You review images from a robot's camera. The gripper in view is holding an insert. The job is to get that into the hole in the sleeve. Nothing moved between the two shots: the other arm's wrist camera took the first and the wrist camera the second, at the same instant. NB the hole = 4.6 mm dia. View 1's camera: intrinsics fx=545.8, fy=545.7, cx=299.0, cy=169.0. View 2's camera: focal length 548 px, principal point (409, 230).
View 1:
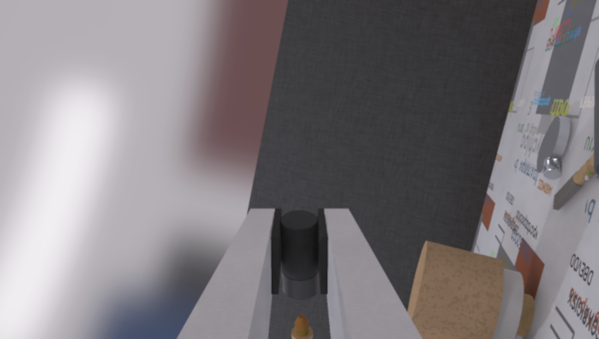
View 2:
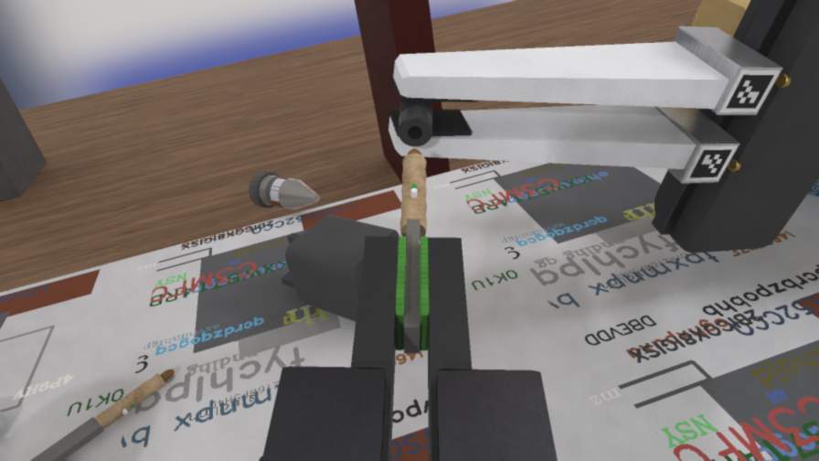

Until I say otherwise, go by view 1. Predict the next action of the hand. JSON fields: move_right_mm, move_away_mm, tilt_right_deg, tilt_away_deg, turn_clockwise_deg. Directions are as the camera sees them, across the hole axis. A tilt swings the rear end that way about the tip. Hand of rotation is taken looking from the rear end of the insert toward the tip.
{"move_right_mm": 0.0, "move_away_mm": 0.0, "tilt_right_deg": 0, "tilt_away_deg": 1, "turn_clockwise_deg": 0}
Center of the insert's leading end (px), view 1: (301, 316)
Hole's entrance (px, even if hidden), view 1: (300, 289)
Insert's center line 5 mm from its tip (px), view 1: (302, 329)
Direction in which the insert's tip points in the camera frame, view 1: [-0.03, -0.91, -0.42]
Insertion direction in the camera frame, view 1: [-0.02, -0.90, -0.43]
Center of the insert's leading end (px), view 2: (414, 151)
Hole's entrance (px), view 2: (415, 132)
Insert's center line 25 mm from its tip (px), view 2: (413, 204)
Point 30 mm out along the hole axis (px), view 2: (413, 192)
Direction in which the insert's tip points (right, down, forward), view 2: [0.02, -0.66, 0.75]
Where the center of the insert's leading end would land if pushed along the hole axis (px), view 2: (415, 132)
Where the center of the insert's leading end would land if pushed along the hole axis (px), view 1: (300, 289)
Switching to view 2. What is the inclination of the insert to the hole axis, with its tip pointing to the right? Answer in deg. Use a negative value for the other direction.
-1
